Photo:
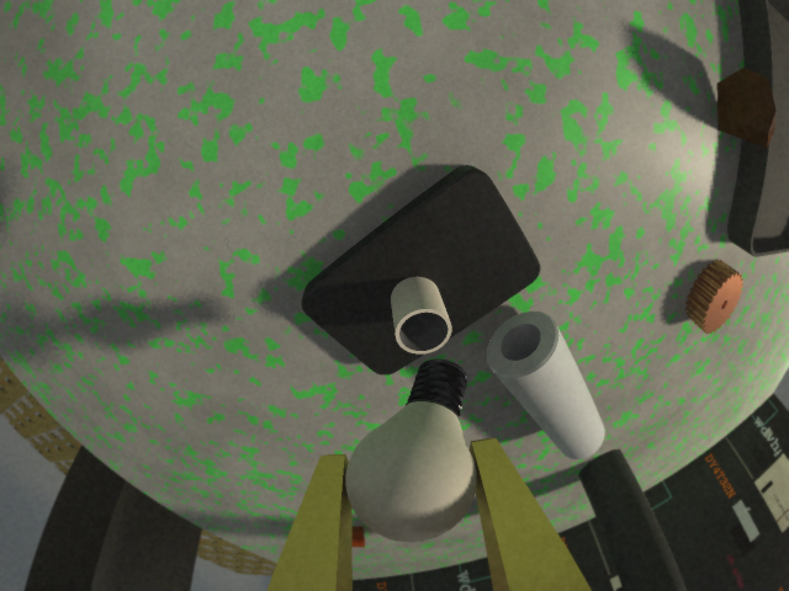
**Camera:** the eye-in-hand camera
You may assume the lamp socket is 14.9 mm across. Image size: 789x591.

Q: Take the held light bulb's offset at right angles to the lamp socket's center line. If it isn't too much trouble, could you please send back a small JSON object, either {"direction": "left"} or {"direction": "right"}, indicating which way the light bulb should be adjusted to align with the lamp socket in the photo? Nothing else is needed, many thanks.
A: {"direction": "left"}
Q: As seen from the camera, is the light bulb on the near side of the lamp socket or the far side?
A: far
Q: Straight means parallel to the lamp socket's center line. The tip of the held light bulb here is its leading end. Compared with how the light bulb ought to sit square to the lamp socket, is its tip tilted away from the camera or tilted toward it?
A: Toward it
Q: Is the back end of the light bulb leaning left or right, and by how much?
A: Left, 23.7°
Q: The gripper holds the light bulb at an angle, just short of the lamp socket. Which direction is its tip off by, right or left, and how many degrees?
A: Right, 23.7 degrees
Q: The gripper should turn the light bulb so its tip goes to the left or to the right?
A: So the tip goes to the left.
